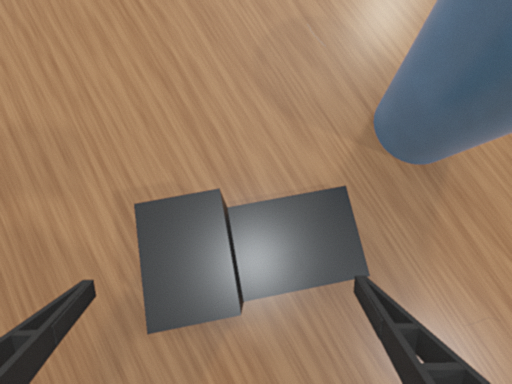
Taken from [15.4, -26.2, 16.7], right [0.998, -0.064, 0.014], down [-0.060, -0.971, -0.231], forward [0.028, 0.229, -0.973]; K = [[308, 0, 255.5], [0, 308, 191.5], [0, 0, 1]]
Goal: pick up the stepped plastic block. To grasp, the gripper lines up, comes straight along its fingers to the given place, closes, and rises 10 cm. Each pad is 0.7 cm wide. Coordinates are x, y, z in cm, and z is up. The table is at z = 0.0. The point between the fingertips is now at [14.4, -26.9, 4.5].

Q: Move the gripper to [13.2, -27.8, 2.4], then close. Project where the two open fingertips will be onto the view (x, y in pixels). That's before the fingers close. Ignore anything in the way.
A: [90, 308] and [313, 304]

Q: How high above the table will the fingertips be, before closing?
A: 2.4 cm

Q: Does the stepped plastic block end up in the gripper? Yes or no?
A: Yes

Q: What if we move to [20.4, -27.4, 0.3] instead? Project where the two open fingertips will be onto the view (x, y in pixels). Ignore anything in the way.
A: [253, 283] and [442, 280]

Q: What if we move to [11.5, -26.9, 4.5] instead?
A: [17, 293] and [279, 288]
